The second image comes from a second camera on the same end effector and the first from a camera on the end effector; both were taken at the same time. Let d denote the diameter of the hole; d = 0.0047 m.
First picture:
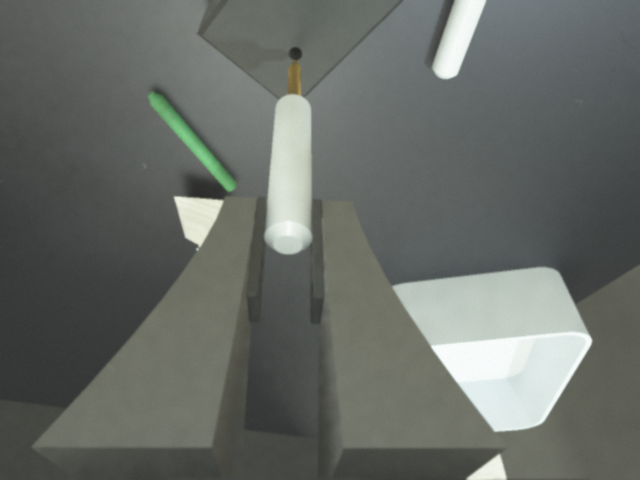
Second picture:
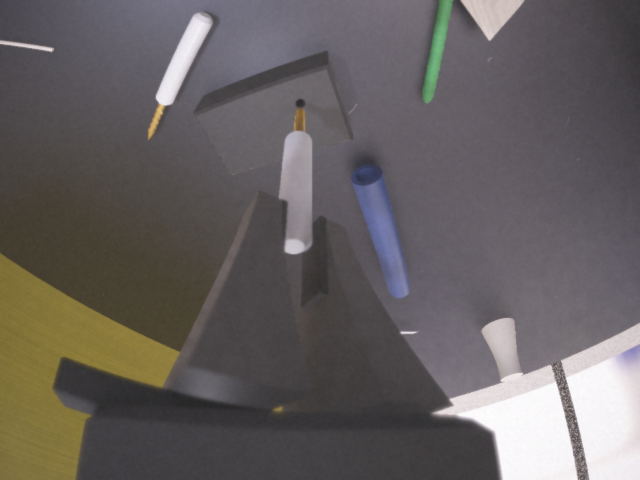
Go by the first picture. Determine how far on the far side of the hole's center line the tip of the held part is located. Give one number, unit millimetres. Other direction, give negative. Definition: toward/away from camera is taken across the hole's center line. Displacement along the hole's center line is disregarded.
0
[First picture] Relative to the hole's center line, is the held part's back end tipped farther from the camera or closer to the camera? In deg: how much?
0°
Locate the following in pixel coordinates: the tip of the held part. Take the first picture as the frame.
(295, 60)
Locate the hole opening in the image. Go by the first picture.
(295, 53)
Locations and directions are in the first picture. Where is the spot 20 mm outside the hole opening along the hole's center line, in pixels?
(294, 84)
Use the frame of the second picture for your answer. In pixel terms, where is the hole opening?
(300, 103)
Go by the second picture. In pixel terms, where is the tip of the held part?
(300, 107)
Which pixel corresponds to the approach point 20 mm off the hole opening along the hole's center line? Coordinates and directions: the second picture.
(299, 125)
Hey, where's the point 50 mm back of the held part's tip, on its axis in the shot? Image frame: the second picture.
(296, 175)
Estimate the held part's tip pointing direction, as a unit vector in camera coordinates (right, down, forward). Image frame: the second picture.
[-0.02, -0.75, 0.66]
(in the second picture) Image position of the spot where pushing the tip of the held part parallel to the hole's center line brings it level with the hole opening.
(300, 103)
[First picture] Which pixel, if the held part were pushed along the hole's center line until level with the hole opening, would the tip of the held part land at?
(295, 54)
